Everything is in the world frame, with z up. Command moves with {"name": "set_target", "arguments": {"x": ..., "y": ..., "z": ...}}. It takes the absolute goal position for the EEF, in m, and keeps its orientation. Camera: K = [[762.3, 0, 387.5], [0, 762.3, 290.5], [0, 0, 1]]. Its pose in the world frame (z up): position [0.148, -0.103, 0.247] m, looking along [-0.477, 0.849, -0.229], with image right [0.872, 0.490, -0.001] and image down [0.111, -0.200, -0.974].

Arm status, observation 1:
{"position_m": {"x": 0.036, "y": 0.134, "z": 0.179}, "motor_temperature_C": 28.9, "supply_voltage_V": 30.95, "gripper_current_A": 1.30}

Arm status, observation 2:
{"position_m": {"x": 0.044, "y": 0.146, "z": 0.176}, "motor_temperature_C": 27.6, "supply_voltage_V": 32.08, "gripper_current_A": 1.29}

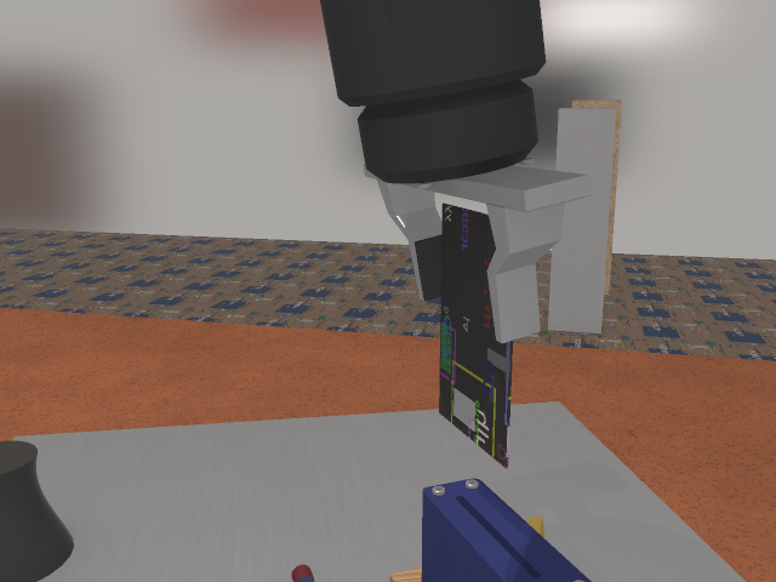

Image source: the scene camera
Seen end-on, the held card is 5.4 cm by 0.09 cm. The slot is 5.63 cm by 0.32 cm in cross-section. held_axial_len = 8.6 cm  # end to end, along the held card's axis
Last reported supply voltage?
32.08 V

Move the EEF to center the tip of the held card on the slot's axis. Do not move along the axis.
{"name": "set_target", "arguments": {"x": 0.062, "y": 0.126, "z": 0.176}}

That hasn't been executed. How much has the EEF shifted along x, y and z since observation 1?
{"x": 0.008, "y": 0.012, "z": -0.003}
